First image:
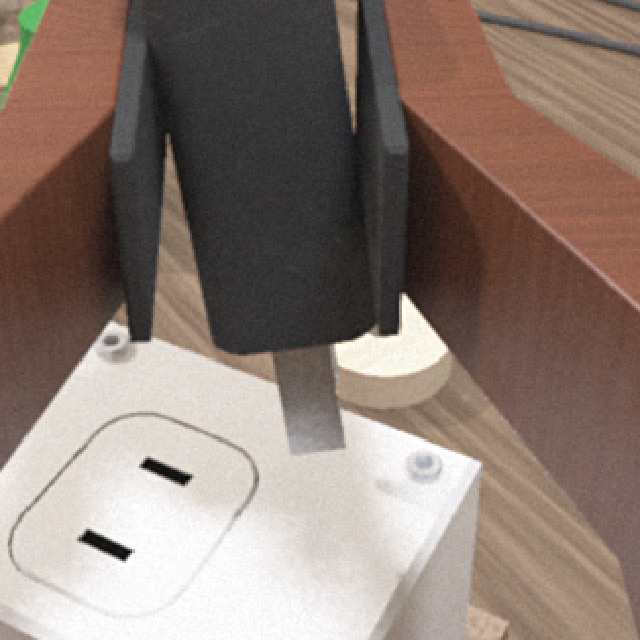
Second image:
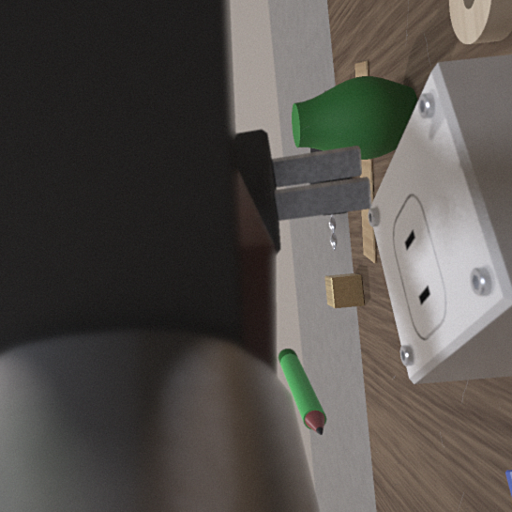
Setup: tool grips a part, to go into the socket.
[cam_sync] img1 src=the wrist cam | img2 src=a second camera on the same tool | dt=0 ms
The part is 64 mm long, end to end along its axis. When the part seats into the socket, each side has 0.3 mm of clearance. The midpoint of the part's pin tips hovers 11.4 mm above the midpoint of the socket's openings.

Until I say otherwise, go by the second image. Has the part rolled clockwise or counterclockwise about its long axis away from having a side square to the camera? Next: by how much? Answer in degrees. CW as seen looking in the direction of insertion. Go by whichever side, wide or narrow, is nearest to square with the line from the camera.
clockwise, 31°
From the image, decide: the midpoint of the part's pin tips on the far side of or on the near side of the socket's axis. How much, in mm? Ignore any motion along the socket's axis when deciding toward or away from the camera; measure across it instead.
near side, 9.7 mm
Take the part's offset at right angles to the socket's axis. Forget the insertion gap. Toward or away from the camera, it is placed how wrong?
Too much toward the camera
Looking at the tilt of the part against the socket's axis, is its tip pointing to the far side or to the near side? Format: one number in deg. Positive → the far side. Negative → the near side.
-10
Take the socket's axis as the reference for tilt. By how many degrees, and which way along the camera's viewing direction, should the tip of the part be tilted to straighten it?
10° away from the camera
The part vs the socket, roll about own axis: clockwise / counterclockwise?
counterclockwise
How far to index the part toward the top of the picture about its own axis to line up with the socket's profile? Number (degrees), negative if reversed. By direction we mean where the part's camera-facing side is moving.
-30
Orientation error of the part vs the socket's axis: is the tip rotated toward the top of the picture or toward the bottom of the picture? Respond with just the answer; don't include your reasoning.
up
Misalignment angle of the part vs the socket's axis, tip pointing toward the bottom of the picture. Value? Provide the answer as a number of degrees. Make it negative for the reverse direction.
-2
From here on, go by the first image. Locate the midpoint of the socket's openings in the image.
[136, 507]
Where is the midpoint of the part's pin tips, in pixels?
[316, 414]
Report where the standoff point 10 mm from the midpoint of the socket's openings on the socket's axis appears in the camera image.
[130, 448]
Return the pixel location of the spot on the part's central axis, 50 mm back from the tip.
[248, 20]
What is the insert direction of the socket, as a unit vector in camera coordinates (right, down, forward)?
[0.02, 0.83, 0.55]
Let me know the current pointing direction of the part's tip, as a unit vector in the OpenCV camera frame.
[0.15, 0.89, 0.44]
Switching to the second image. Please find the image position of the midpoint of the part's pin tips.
[365, 175]
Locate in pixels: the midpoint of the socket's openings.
[417, 267]
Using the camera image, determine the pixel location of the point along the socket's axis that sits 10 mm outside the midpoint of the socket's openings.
[369, 271]
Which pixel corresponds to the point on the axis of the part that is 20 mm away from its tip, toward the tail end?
[264, 190]
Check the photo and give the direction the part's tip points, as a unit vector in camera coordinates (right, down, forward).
[0.97, -0.13, -0.23]
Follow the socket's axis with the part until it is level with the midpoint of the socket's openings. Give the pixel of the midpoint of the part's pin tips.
[424, 170]
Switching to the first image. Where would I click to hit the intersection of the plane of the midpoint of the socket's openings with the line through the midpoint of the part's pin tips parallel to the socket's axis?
[316, 481]
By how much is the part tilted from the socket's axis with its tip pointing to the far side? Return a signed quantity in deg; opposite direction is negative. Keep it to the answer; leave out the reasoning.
-8
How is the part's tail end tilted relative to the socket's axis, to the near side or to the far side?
far side
